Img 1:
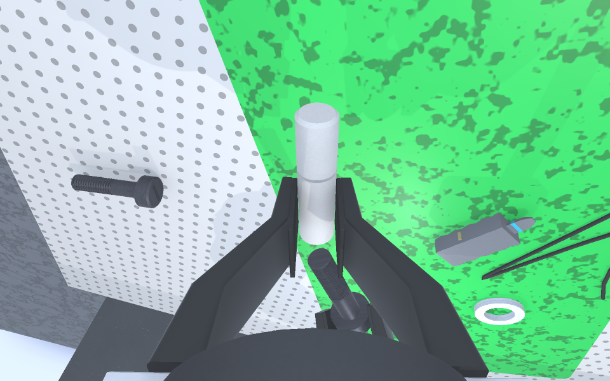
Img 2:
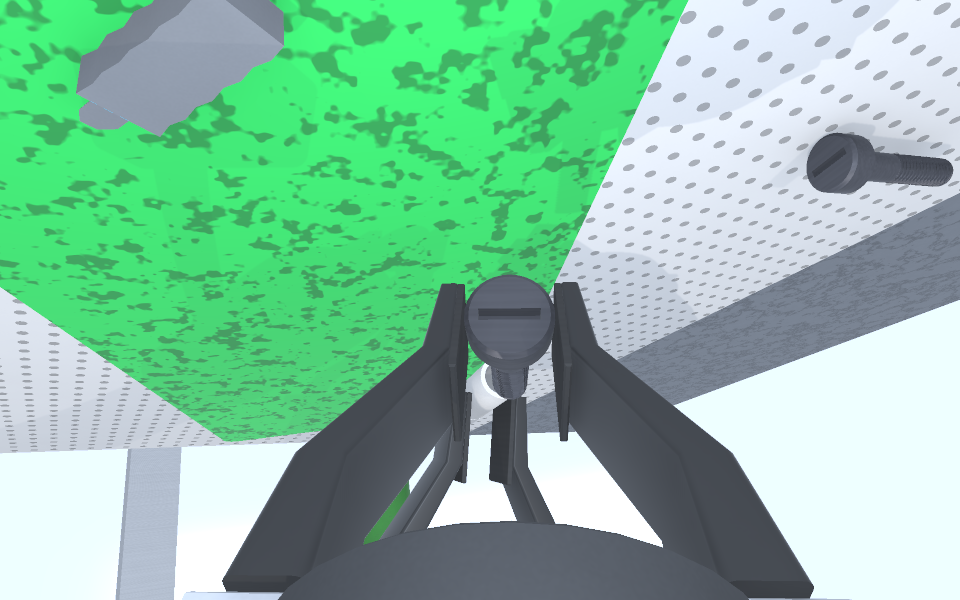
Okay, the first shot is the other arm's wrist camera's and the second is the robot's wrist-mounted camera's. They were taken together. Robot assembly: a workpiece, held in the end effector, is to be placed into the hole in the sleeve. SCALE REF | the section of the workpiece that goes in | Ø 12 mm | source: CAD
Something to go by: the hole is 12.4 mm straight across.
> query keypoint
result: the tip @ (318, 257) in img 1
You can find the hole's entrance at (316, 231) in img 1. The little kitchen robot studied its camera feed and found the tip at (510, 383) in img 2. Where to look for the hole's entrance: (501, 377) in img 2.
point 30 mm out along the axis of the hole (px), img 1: (316, 269)
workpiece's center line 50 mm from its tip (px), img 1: (348, 308)
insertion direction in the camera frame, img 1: [-0.01, -0.73, -0.69]
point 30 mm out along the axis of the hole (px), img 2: (531, 352)
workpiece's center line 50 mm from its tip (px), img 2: (509, 331)
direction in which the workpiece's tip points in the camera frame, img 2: [0.04, 0.41, 0.91]
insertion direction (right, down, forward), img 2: [-0.29, 0.38, 0.88]
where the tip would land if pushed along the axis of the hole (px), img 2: (498, 391)
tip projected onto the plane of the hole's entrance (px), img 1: (319, 240)

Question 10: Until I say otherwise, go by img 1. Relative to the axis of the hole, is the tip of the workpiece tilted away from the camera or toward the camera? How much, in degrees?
toward, 1°

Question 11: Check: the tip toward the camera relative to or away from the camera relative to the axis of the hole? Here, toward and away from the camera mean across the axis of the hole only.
toward

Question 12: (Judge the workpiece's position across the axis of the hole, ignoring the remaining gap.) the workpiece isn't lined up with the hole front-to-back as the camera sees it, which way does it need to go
back, away from the camera
